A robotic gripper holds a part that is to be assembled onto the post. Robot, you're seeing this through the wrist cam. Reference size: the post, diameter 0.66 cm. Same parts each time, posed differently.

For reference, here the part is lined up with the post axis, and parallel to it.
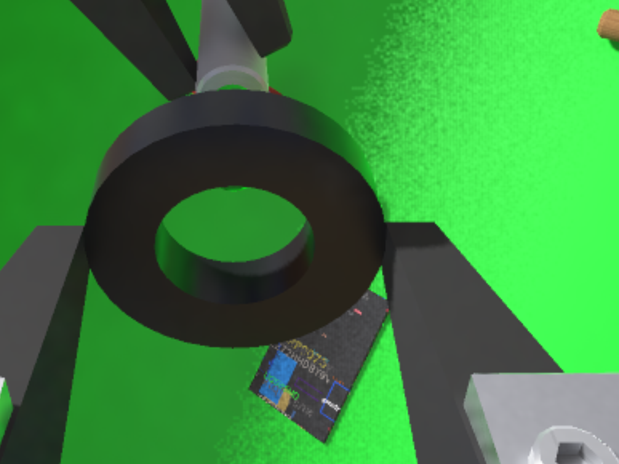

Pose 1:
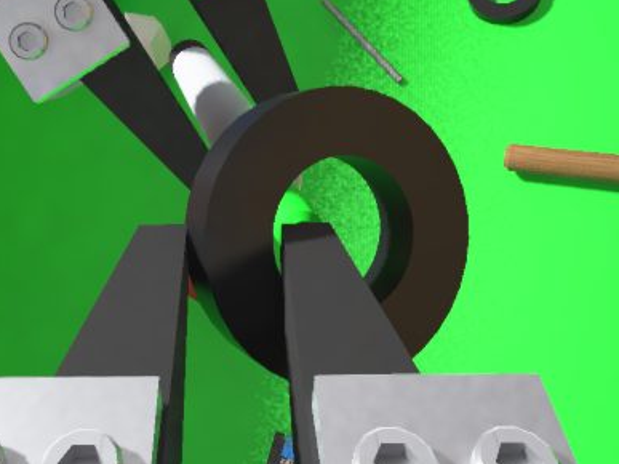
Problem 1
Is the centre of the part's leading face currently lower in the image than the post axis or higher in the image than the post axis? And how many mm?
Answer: 4.0 mm higher
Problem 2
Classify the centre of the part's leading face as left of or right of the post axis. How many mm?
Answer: 0.3 mm left
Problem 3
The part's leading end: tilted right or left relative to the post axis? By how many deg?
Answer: 11° left
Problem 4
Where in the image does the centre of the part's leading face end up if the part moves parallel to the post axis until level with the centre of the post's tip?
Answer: x=301, y=208
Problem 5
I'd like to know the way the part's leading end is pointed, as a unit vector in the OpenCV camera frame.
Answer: [-0.35, 0.04, 0.94]
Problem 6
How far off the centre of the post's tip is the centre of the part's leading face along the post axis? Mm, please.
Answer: 6.3 mm

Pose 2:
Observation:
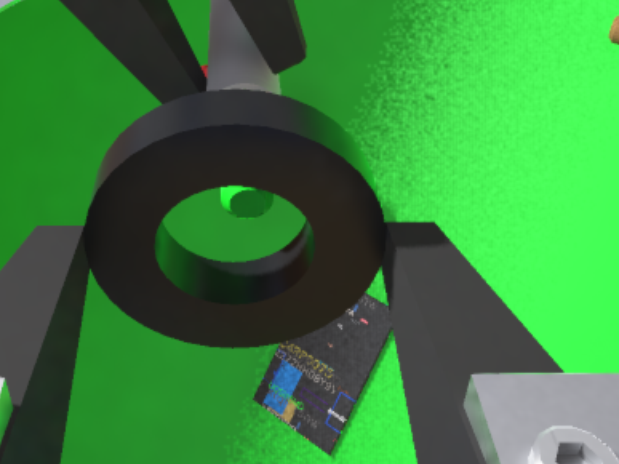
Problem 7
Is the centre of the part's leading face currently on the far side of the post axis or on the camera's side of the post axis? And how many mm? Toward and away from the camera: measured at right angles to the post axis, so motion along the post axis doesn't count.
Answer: 0.4 mm to the far side
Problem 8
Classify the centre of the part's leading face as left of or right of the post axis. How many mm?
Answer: 1.7 mm left
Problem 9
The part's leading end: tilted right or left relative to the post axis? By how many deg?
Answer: 0°
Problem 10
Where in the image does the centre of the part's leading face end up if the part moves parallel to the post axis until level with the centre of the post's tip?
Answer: x=234, y=206
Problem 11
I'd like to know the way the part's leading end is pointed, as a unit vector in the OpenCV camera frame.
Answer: [0.01, -0.55, 0.83]
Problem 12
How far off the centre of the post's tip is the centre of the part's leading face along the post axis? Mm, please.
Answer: 0.2 mm

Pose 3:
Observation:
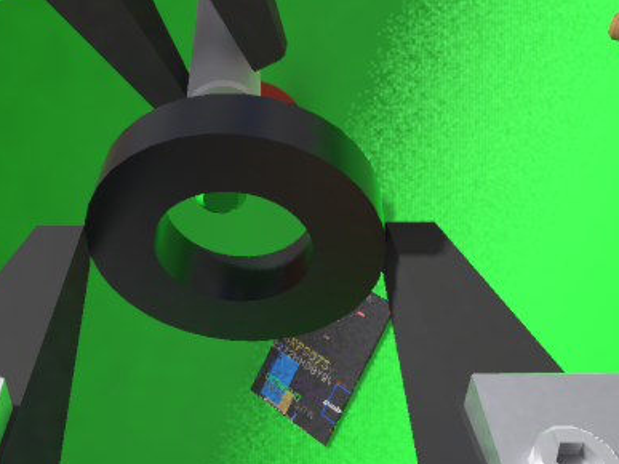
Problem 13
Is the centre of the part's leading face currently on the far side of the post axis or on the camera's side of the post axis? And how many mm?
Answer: 0.9 mm to the camera's side
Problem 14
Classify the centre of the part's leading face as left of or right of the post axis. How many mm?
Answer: 2.2 mm right
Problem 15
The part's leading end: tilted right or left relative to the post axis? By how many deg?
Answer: 5° right
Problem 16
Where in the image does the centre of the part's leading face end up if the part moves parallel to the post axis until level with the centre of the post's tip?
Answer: x=238, y=194
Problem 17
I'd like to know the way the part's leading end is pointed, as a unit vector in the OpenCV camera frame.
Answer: [0.11, -0.61, 0.78]
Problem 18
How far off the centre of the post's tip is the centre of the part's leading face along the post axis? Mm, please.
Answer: 2.2 mm

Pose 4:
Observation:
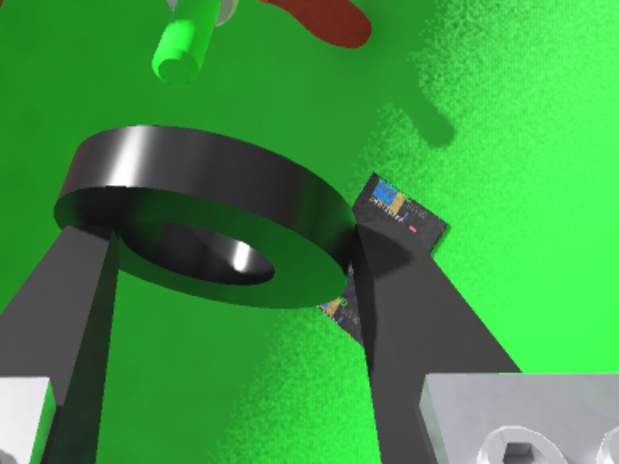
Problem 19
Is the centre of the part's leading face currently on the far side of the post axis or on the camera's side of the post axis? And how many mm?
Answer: 2.4 mm to the far side
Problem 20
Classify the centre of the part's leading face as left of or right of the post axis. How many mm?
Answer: 9.5 mm right
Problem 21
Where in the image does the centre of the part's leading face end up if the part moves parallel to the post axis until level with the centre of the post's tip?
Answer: x=235, y=105
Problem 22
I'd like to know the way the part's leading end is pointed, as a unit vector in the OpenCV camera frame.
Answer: [0.24, -0.84, 0.48]
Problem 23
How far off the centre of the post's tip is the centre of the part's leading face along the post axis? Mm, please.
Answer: 18.1 mm

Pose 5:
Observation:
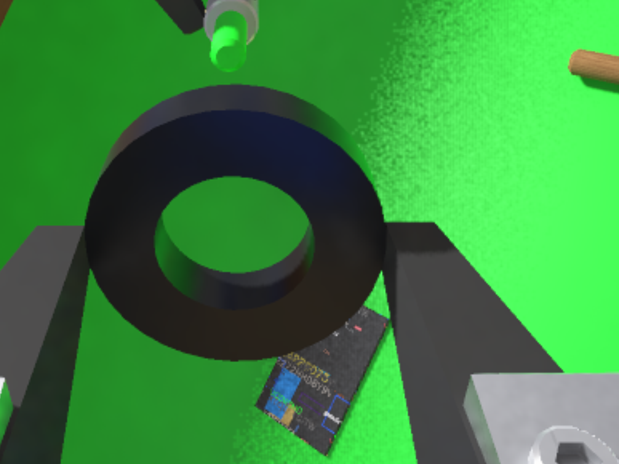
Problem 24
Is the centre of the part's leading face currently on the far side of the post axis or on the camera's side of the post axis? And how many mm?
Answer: 2.4 mm to the far side
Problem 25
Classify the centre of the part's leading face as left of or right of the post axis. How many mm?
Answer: 2.6 mm right
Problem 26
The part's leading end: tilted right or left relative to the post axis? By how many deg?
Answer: 0°
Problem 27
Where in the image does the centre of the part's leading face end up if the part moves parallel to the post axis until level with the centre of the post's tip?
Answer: x=241, y=70
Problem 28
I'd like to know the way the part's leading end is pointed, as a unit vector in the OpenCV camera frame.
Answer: [0.04, -0.43, 0.90]
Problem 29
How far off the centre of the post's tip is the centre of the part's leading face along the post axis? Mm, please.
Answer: 47.9 mm

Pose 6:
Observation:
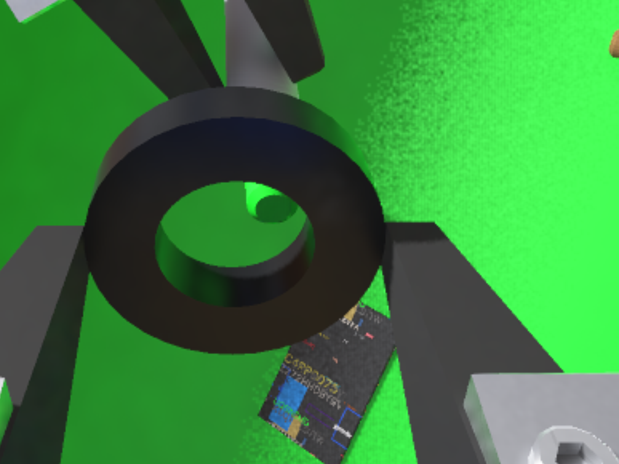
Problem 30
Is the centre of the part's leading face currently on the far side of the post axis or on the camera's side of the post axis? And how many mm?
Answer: 1.0 mm to the camera's side
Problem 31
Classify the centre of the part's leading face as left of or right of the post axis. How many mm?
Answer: 5.0 mm left
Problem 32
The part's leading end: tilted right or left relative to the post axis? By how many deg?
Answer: 1° left
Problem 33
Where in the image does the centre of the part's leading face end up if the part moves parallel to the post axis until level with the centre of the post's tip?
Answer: x=232, y=205
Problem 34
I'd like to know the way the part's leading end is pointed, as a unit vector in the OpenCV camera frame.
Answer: [-0.01, -0.49, 0.87]
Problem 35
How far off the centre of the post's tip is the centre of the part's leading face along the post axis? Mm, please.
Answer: 0.9 mm
